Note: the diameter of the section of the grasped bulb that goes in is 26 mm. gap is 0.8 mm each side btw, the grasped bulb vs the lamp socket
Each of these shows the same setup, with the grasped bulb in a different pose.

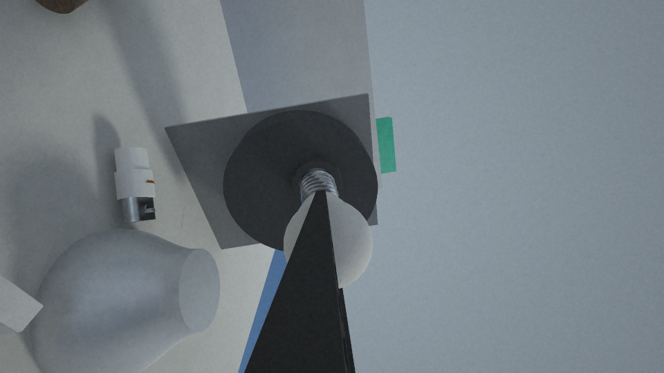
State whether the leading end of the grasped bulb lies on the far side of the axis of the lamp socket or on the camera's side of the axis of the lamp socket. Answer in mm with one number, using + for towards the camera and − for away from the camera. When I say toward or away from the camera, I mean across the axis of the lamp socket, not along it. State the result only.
4.0
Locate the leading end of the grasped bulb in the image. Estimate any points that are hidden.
[317, 184]
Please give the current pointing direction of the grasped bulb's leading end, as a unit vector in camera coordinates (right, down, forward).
[-0.14, -0.60, 0.78]
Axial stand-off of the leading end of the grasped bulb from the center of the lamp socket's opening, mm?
7.2 mm

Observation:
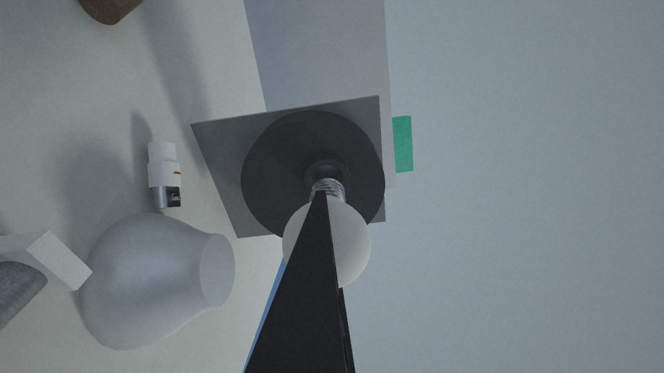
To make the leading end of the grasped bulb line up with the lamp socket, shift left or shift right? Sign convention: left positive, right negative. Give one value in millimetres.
0.6
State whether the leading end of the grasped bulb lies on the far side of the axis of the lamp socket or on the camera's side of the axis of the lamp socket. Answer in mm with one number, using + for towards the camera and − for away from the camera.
0.5
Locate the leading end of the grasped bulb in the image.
[327, 192]
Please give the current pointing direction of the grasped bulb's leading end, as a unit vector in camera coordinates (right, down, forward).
[0.00, -0.50, 0.87]
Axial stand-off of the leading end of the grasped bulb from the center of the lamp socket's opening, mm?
19.3 mm

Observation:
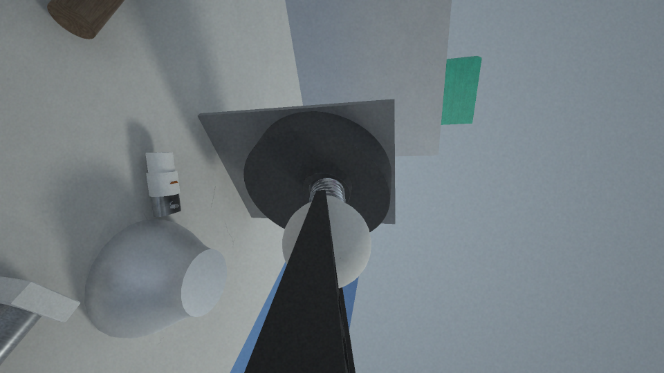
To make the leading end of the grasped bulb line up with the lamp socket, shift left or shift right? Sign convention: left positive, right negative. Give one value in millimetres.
1.0
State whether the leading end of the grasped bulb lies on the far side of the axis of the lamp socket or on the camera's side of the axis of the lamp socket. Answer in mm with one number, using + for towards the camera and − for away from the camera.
4.6
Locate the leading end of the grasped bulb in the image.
[327, 192]
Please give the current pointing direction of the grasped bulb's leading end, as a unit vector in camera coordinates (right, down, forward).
[0.00, -0.50, 0.87]
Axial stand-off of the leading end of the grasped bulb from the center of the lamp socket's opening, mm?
4.1 mm
